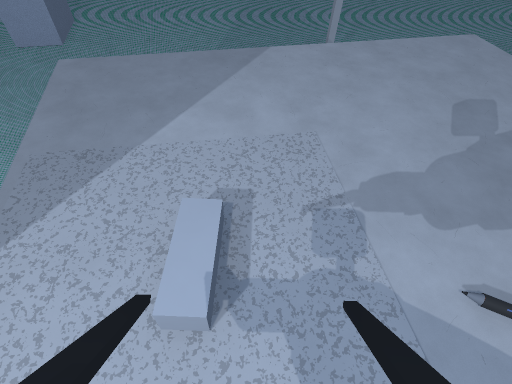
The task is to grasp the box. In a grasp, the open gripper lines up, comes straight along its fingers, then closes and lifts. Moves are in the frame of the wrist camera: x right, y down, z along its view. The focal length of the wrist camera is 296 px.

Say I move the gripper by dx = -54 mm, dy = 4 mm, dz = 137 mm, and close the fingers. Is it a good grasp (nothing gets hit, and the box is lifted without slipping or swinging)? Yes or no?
Yes

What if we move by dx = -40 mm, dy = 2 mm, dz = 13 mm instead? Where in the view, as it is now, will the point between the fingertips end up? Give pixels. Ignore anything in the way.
(176, 296)

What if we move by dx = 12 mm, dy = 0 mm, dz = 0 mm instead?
(269, 301)

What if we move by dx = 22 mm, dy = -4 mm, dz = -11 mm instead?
(292, 301)

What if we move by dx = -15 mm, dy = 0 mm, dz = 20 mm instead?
(222, 288)

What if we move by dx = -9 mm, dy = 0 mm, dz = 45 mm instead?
(235, 276)

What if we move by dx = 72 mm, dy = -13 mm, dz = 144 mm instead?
(322, 235)

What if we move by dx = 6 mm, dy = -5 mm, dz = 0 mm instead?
(258, 291)

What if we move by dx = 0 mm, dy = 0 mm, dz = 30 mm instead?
(248, 283)
